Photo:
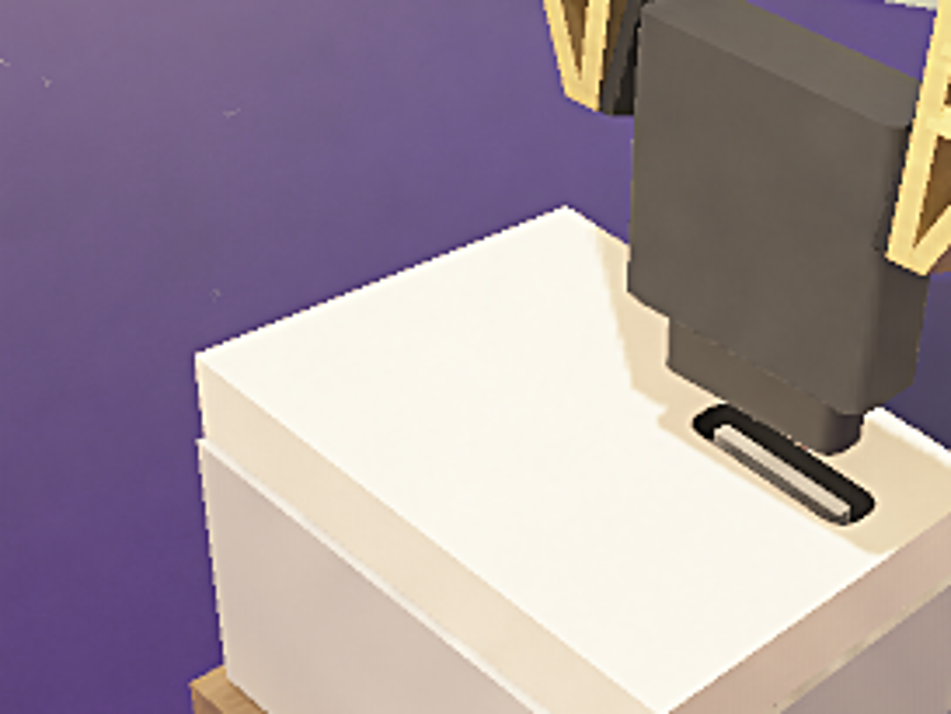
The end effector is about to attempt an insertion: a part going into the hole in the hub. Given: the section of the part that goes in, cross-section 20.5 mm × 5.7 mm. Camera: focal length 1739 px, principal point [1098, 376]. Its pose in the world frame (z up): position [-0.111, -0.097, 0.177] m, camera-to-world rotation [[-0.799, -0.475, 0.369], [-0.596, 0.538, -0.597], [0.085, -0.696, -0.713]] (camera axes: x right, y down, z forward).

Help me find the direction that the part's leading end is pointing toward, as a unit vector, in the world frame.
[-0.04, 0.22, -0.97]
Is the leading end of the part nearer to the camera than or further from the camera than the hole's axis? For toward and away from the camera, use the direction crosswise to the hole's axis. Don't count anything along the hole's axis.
nearer
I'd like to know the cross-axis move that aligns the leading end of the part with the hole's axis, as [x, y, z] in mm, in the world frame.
[-0.2, -3.7, -0.8]
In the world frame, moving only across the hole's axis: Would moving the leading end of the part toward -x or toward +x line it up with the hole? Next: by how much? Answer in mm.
0.2 mm -x
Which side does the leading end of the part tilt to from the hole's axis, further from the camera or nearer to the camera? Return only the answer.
nearer
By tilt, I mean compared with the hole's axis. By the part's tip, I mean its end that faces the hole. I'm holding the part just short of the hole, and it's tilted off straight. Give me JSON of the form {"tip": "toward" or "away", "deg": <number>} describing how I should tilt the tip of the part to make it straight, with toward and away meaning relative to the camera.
{"tip": "away", "deg": 2}
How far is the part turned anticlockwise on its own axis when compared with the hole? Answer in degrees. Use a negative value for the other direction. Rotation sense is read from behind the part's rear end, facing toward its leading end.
+3
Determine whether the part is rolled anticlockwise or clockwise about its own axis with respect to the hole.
anticlockwise
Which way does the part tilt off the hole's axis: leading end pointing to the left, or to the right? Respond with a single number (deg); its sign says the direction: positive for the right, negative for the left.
+1
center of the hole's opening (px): [782, 462]
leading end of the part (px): [762, 400]
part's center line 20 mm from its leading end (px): [780, 210]
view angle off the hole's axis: 50 degrees
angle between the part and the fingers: 18 degrees
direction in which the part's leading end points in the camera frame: [-0.19, 0.81, 0.55]
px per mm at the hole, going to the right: 10.6
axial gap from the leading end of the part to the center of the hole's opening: 9.4 mm
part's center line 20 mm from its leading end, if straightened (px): [783, 215]
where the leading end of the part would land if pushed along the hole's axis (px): [753, 478]
